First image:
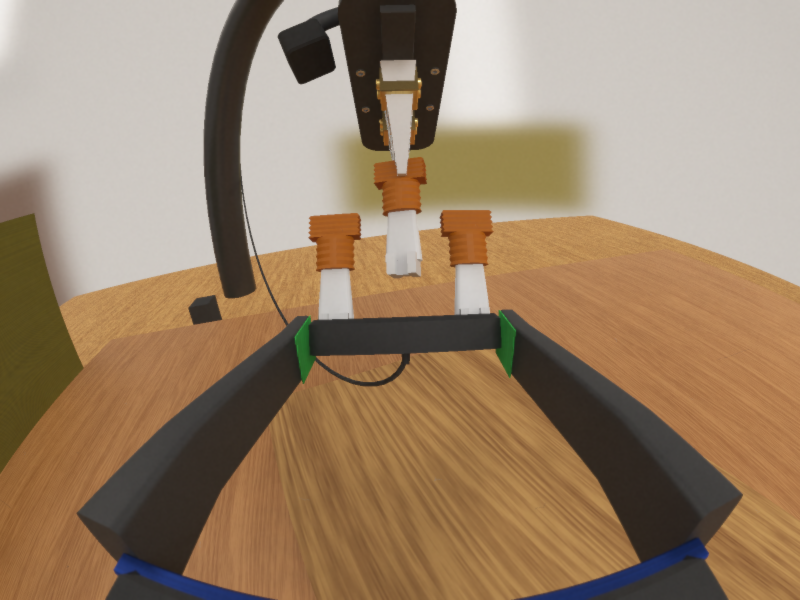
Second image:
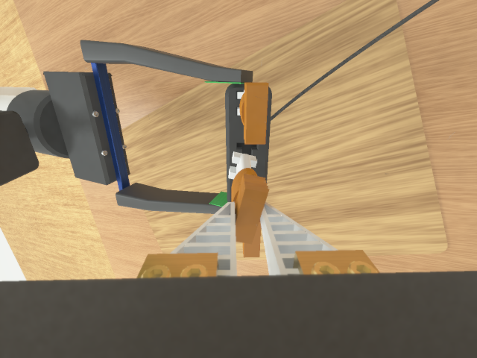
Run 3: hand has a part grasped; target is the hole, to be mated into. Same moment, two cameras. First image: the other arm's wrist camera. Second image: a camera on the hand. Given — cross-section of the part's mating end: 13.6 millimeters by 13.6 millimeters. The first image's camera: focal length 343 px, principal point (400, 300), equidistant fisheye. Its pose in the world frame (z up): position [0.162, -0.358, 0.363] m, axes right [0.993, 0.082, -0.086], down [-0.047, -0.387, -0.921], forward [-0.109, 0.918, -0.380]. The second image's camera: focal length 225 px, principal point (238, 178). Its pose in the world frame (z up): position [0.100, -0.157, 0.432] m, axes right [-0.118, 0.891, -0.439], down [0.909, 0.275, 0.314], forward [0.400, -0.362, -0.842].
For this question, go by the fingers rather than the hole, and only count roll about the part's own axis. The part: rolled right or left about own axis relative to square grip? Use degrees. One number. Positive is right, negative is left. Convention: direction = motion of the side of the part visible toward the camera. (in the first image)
-13
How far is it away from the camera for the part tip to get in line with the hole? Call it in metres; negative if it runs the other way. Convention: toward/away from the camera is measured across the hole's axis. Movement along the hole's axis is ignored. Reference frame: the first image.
+0.0044
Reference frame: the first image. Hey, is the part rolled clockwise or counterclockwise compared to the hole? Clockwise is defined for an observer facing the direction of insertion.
Clockwise
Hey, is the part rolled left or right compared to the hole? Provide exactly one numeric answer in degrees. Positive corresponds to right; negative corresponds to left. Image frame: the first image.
-13
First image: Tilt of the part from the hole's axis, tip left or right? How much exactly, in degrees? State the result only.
0°
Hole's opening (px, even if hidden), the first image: (404, 317)
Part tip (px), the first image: (404, 275)
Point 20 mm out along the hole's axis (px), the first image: (402, 276)
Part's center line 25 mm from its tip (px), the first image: (402, 224)
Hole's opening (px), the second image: (247, 153)
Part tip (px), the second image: (241, 164)
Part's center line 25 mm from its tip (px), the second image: (244, 181)
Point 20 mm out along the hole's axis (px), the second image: (249, 163)
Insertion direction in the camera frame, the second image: [-0.03, -0.41, 0.91]
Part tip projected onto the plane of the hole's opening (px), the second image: (240, 154)
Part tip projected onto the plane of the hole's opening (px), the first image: (406, 317)
